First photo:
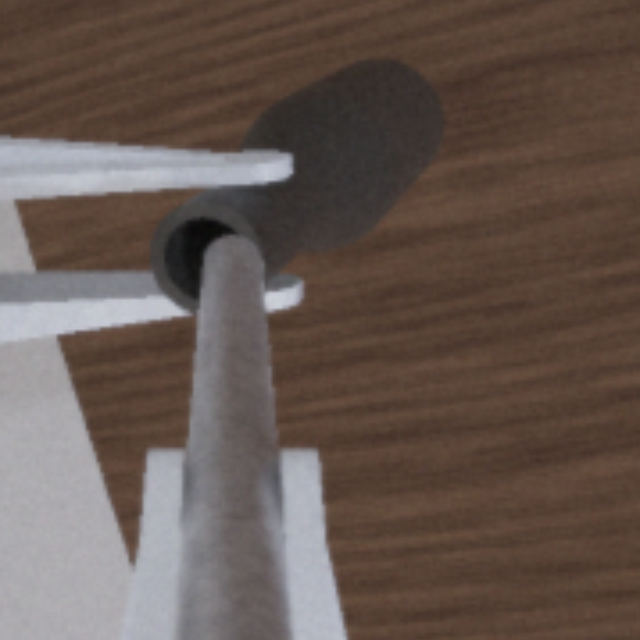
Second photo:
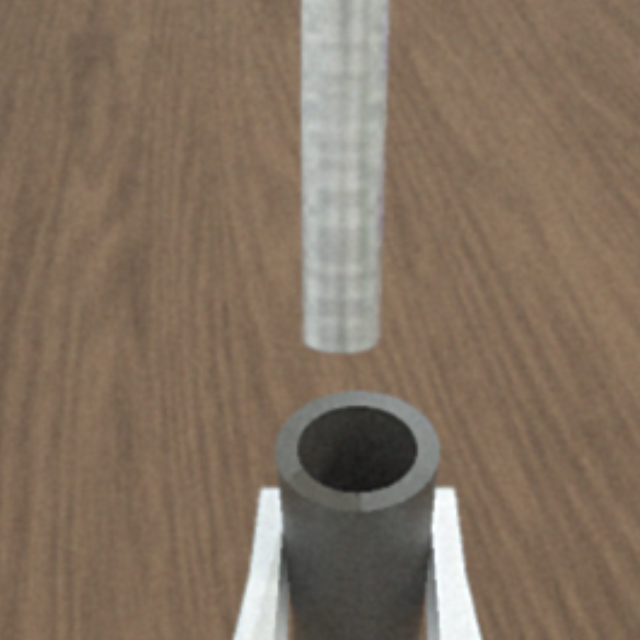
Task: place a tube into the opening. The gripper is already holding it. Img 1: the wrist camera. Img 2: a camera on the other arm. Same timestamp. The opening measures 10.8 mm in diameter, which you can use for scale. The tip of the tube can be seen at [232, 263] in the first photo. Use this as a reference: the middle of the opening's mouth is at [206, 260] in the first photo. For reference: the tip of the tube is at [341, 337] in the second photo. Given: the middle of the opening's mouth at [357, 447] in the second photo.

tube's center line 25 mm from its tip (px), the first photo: [232, 326]
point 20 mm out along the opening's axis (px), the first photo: [150, 305]
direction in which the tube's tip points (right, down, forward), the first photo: [0.00, -0.40, 0.92]
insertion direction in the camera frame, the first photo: [0.28, -0.39, 0.88]
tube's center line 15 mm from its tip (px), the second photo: [342, 169]
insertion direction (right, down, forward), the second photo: [0.00, 0.67, 0.74]
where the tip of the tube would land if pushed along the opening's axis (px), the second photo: [342, 402]
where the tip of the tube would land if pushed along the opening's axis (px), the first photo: [251, 247]
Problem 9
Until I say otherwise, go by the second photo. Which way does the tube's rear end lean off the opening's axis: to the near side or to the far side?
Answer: far side
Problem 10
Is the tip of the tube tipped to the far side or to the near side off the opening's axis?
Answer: near side
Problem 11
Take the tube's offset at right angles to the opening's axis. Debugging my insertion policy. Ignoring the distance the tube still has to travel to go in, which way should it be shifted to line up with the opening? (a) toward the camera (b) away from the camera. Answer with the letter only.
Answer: a
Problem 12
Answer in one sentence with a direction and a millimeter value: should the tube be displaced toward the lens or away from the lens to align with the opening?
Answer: It should be displaced 5.9 mm toward the lens.
